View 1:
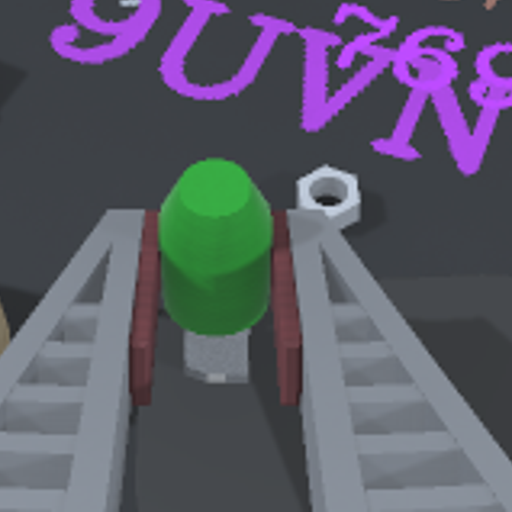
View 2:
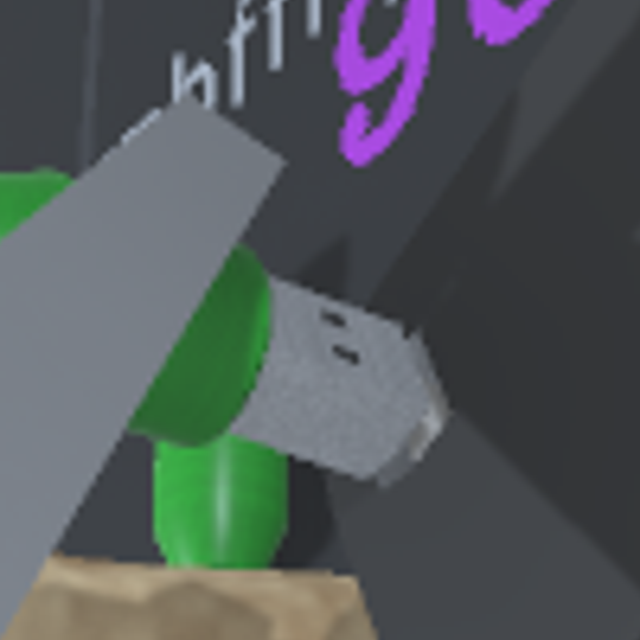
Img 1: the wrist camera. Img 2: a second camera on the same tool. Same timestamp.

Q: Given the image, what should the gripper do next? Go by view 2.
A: It's lined up and straight, so push it straight in.
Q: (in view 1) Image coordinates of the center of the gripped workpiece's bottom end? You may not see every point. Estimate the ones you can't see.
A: (217, 348)
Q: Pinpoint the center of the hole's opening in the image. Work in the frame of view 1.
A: (216, 353)
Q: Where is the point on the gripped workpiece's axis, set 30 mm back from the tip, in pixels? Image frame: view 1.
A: (214, 196)
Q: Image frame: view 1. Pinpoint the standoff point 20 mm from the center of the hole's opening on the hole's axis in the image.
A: (214, 260)
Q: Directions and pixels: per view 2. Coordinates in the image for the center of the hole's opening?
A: (401, 415)
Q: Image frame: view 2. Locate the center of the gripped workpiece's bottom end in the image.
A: (387, 408)
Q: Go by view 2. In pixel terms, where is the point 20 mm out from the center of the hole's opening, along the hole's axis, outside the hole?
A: (120, 317)
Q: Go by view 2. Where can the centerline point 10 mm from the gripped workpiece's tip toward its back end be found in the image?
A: (249, 359)
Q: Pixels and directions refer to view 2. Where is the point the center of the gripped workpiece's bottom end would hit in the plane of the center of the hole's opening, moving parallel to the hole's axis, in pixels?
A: (401, 413)
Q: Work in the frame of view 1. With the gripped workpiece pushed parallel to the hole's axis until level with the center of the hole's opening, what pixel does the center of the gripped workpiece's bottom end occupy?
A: (217, 353)
